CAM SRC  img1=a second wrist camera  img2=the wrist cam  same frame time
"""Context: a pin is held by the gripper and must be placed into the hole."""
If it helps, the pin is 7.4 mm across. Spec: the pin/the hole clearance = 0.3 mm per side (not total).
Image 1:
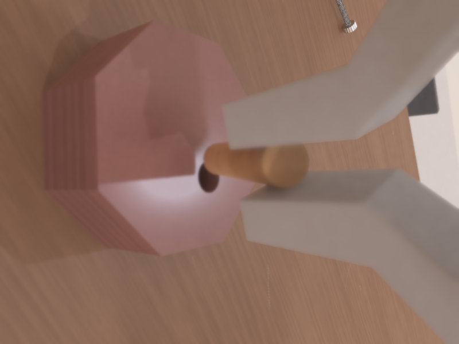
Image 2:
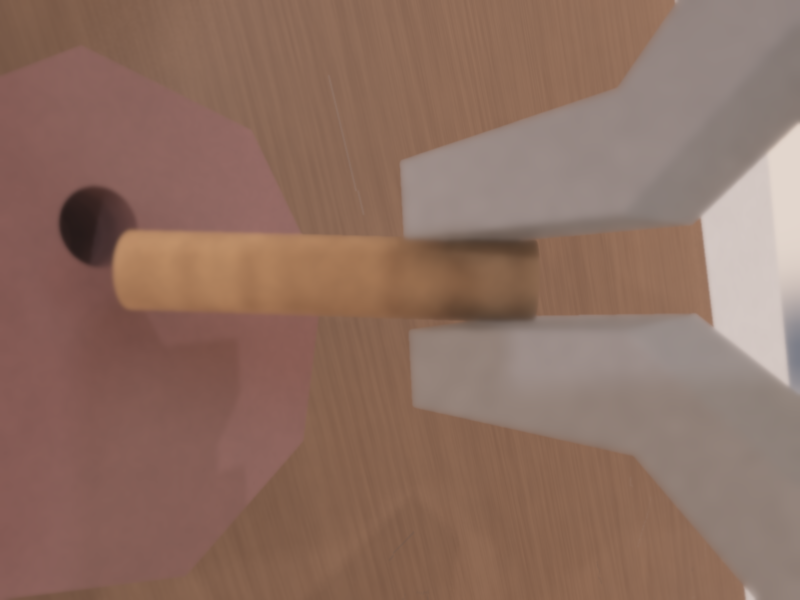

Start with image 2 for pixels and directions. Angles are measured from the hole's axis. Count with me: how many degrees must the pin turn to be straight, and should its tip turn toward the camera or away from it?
34 degrees, away from the camera.

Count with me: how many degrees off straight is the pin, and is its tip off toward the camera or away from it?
34 degrees, toward the camera.

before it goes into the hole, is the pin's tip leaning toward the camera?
yes

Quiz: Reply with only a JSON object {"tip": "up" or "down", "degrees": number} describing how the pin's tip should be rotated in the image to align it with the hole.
{"tip": "down", "degrees": 9}

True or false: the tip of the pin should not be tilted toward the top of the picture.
True

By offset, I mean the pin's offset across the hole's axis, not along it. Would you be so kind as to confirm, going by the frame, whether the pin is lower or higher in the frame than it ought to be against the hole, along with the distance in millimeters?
Lower, 4.4 mm
